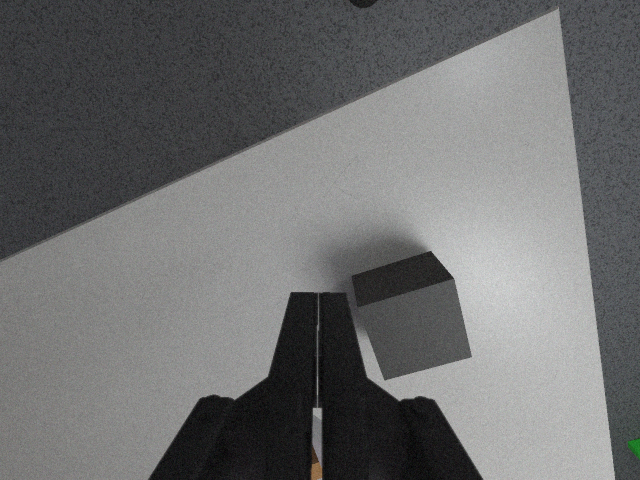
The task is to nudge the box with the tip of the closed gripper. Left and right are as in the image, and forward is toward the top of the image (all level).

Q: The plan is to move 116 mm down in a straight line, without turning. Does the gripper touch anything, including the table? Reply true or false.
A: false
